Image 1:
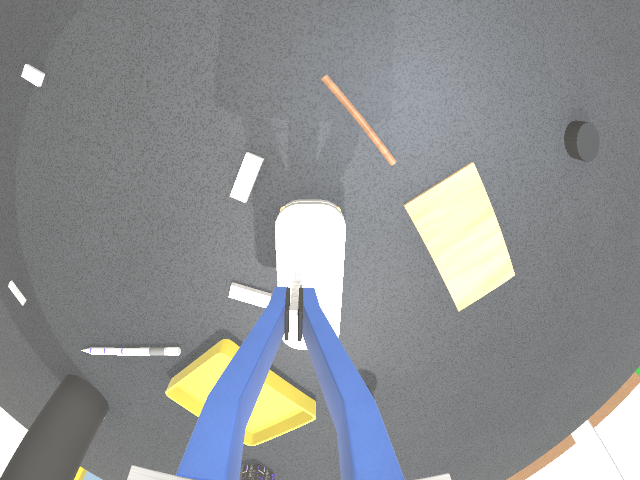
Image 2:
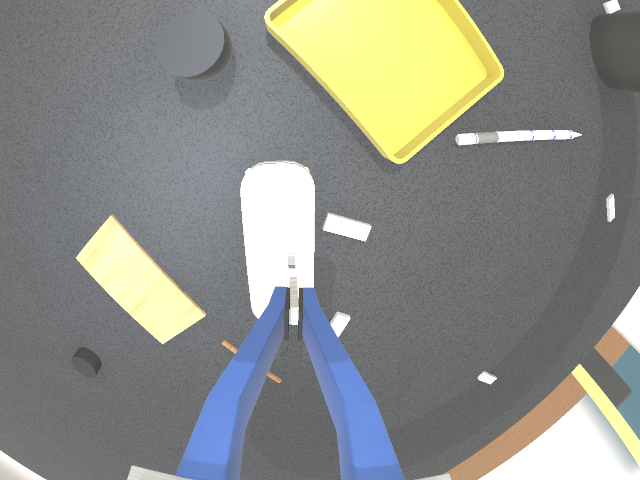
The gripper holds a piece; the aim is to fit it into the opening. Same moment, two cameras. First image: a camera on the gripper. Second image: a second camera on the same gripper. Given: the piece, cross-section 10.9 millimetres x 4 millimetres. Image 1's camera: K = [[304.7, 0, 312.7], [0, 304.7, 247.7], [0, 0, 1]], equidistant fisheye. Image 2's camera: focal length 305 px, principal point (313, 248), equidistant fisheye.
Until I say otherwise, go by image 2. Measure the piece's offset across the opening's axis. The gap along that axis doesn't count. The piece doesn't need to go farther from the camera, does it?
No, it doesn't.
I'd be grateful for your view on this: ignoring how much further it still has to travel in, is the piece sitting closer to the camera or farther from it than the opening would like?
farther
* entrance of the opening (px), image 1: (298, 280)
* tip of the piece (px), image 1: (296, 288)
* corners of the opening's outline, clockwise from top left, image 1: (295, 272), (302, 273), (302, 288), (295, 288)
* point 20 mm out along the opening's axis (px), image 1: (297, 297)
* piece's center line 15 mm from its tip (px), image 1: (294, 303)
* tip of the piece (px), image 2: (293, 284)
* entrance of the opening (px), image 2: (291, 260)
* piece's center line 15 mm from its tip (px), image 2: (293, 299)
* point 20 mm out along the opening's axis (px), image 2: (292, 277)
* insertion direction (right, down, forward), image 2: [-0.08, -0.43, 0.90]
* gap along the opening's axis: 19.4 mm
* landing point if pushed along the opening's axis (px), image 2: (292, 268)
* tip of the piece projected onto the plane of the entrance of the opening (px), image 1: (298, 272)
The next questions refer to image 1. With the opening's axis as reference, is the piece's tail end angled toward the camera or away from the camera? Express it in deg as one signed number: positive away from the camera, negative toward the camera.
0
